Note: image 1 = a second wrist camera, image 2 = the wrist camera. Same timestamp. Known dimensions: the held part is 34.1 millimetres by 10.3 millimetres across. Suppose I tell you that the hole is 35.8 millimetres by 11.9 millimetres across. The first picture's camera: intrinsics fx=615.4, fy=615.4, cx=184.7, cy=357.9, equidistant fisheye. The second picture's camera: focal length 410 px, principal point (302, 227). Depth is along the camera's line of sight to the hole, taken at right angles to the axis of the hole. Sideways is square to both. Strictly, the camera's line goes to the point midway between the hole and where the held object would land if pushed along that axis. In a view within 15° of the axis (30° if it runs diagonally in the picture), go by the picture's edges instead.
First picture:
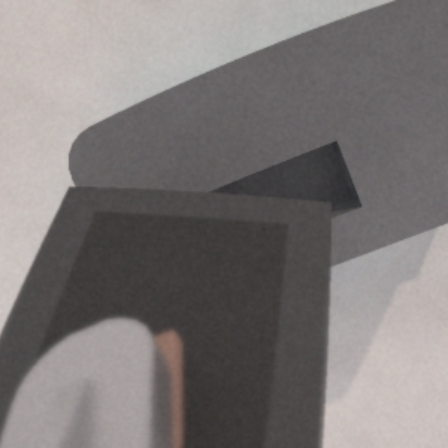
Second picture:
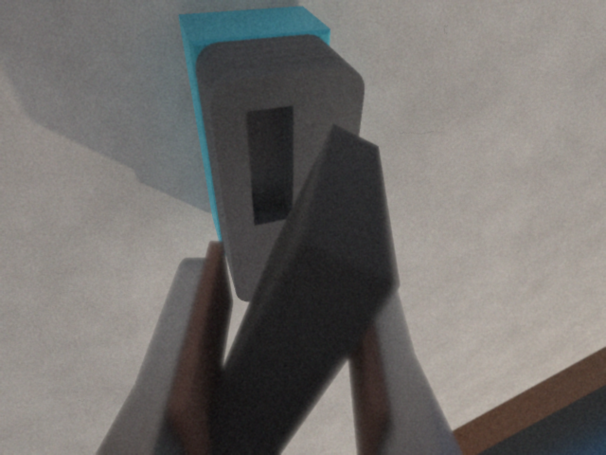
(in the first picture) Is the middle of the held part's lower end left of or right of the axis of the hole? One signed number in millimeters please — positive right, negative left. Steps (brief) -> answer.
Leading end at (198, 222), hole at (251, 212)
Gap along the axis ≈ 22.7 mm
Pushed straight in, it lands at (211, 198)
Its miss has a component of 40.4 px left
Scale that way ≈ 5.96 px/mm
Offset = 40.4 / 5.96 = 6.8 mm
=> -6.8

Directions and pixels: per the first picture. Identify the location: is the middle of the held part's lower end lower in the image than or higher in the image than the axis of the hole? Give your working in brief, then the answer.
Leading end at (198, 222), hole at (251, 212)
Gap along the axis ≈ 22.7 mm
Pushed straight in, it lands at (211, 198)
Its miss has a component of 13.2 px up in the image
Scale that way ≈ 5.83 px/mm
Offset = 13.2 / 5.83 = 2.3 mm
=> higher

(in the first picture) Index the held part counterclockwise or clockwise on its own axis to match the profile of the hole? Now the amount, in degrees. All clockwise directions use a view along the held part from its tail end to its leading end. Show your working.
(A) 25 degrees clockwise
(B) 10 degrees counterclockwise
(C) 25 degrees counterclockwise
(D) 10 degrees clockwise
Across its leading end, its midline runs from (76, 215) to (327, 233)
Matched to the hole, that would run from (96, 253) to (320, 187)
So it's rolled about 25° clockwise
=> C

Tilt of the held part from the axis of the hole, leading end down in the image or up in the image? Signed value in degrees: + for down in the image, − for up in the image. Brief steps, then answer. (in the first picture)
Leading end at (198, 222)
10 mm back along its center line: (185, 275)
If it were straight, that would be at (190, 237)
The difference has a component of 41.2 px down in the image
At about 8.13 px/mm, that's 41.2 / 8.13 = 5.1 mm
Its tail end leans asin(5.1 / 10) = 31° that way, so its leading end points up in the image
=> -31

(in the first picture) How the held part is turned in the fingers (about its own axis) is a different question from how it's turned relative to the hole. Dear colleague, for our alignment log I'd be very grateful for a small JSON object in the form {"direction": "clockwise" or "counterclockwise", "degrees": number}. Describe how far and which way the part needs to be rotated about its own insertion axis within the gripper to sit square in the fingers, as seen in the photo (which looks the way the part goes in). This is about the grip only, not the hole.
{"direction": "counterclockwise", "degrees": 25}

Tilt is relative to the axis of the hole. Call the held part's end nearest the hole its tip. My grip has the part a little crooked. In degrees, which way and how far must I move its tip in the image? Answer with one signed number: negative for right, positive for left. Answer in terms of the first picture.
4°

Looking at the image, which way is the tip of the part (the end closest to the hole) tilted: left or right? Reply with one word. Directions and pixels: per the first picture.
right
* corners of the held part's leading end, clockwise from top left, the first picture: (69, 186), (331, 202), (323, 261), (83, 242)
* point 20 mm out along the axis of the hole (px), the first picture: (249, 236)
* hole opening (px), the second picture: (272, 171)
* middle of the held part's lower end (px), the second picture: (319, 203)
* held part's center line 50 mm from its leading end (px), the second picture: (280, 371)
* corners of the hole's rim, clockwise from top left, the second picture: (245, 111), (293, 105), (293, 217), (254, 225)
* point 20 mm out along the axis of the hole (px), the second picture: (295, 218)
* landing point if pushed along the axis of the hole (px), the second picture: (289, 151)
